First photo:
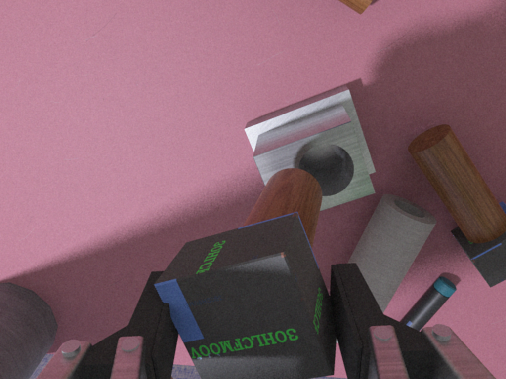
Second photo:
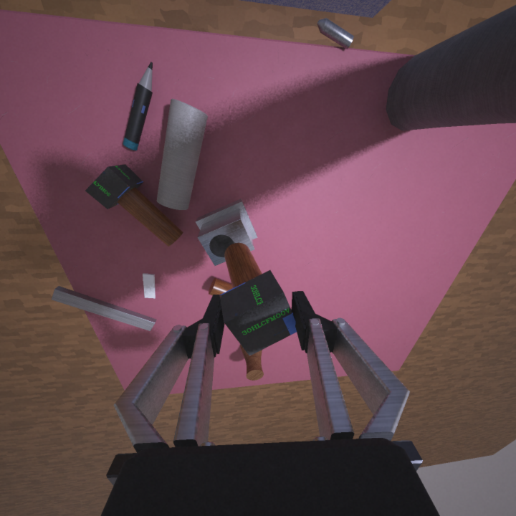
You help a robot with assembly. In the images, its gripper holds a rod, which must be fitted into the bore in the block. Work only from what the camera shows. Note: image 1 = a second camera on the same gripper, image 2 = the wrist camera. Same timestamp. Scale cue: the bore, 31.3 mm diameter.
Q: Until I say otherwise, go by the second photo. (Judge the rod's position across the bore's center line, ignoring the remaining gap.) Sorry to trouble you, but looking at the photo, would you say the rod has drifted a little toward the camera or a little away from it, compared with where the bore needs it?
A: toward
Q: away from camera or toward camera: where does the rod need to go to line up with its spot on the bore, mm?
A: away from camera, 4.6 mm
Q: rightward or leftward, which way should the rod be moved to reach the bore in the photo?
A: leftward
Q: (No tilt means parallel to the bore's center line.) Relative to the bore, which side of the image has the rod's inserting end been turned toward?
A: Left
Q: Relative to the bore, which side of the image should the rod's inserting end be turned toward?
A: Right
